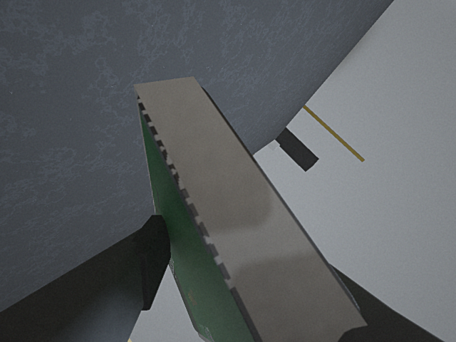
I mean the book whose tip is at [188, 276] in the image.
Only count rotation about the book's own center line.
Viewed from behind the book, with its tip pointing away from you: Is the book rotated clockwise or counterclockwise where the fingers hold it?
counterclockwise

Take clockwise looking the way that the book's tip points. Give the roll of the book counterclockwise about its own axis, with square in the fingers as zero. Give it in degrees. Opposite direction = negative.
29

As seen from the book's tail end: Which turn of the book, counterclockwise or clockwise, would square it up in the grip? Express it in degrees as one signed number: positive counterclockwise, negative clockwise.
-29
